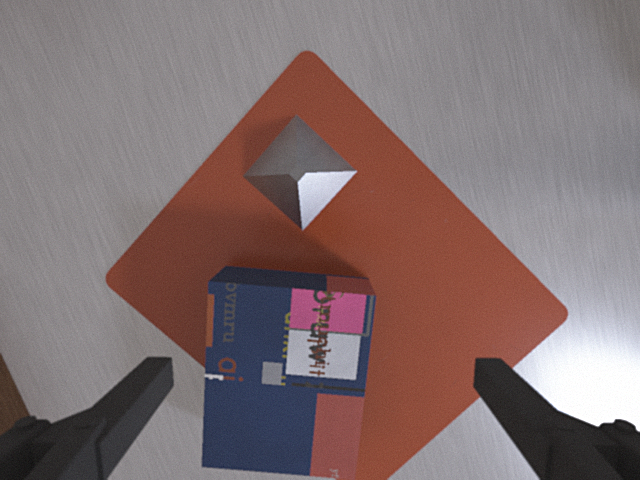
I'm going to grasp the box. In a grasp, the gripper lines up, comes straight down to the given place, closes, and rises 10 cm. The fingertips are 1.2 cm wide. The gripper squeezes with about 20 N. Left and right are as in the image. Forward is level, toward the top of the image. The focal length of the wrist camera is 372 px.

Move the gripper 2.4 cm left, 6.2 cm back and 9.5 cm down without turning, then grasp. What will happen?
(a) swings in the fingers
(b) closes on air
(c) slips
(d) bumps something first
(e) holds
e

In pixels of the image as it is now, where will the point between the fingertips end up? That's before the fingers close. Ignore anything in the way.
(285, 385)

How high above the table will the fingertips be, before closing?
3.4 cm
